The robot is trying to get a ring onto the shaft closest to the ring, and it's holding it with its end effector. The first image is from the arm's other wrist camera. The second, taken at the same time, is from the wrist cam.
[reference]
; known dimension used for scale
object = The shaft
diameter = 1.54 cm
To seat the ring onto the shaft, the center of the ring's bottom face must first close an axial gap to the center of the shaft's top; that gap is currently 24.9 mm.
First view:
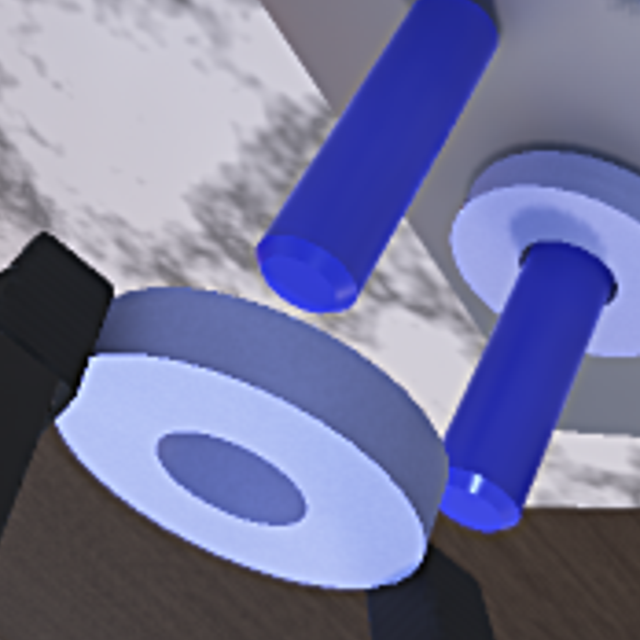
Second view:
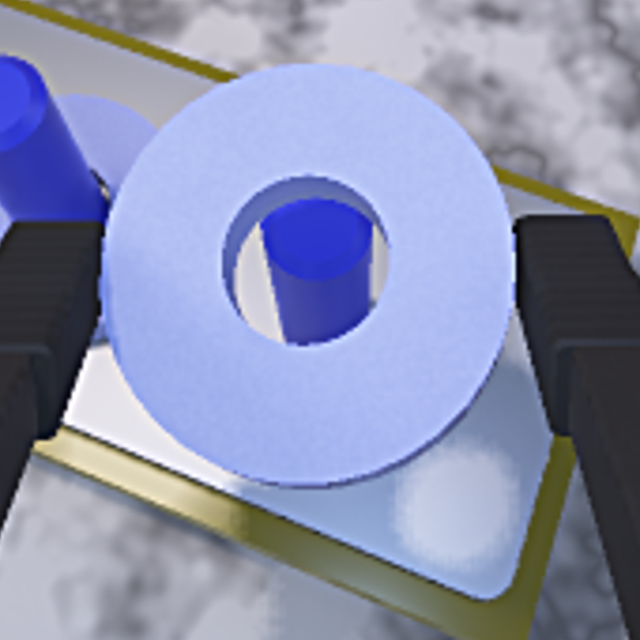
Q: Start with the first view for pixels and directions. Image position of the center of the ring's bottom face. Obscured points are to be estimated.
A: [261, 411]
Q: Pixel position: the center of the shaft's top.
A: [298, 285]
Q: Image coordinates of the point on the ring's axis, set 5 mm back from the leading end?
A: [244, 449]
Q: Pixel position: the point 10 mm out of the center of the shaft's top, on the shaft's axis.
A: [264, 342]
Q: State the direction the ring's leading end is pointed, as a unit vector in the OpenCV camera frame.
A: [0.38, -0.70, 0.61]
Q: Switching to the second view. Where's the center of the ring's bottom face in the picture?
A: [313, 276]
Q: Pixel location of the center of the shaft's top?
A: [316, 219]
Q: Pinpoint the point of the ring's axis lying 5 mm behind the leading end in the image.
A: [309, 266]
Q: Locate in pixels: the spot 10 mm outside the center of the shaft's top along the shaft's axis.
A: [314, 195]
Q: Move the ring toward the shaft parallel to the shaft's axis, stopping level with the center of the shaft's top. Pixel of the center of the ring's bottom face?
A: [319, 330]
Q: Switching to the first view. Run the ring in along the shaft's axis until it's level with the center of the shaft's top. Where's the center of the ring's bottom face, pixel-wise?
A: [354, 251]
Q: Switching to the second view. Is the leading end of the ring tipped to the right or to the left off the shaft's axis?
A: right
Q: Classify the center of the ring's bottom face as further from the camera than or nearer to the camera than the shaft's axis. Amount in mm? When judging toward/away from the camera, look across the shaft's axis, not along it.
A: 14.6 mm nearer
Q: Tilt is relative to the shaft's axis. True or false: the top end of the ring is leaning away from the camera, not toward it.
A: False
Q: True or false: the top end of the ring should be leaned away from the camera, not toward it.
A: True
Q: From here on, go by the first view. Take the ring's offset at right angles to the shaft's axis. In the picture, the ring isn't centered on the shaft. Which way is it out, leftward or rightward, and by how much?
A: Rightward, 4.0 mm
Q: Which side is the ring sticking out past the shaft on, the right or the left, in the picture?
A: right
